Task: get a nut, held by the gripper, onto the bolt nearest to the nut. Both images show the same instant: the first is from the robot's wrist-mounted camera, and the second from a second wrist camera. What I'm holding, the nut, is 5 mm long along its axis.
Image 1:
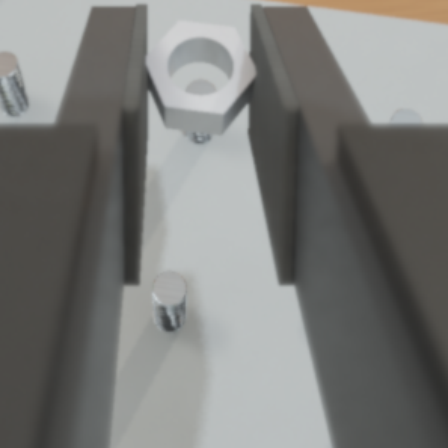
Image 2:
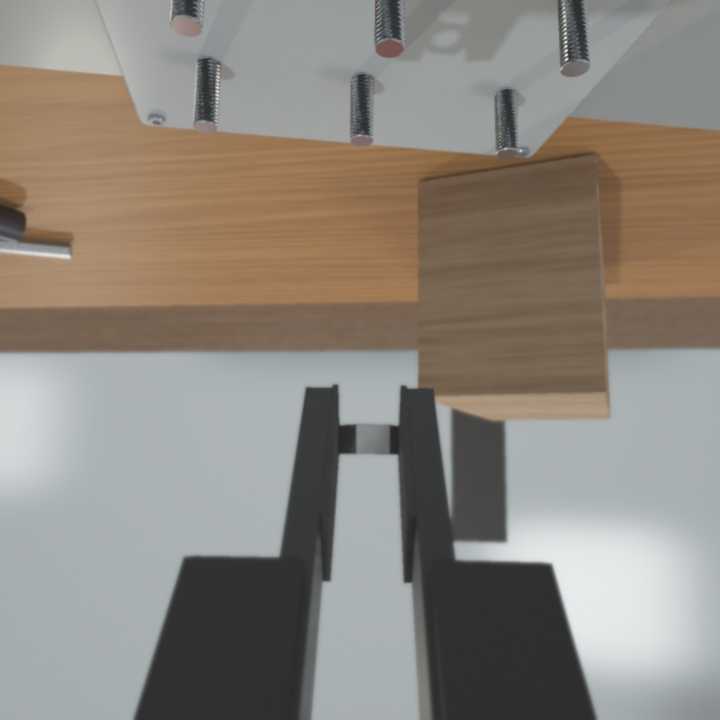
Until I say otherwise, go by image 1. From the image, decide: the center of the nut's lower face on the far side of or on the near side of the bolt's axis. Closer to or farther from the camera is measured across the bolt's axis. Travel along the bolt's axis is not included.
near side
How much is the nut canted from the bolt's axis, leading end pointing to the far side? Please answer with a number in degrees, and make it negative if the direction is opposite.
0
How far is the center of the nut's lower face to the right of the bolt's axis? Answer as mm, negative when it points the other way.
3.1
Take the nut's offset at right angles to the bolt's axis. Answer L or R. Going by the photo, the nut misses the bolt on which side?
R
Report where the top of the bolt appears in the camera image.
(169, 288)
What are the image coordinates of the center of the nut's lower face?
(199, 90)
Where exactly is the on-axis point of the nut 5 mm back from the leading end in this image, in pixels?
(200, 66)
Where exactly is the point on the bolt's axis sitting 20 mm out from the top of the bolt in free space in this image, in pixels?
(169, 247)
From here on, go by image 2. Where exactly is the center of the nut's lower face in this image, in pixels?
(368, 424)
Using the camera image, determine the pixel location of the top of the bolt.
(389, 49)
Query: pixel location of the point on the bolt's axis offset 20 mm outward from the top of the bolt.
(388, 146)
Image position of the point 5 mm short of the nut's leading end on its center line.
(368, 454)
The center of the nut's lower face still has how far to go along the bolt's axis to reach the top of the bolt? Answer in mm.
72.4 mm
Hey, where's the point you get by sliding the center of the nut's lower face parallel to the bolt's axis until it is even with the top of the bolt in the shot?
(373, 43)
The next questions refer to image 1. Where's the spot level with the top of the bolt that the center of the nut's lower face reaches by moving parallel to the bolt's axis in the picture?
(188, 297)
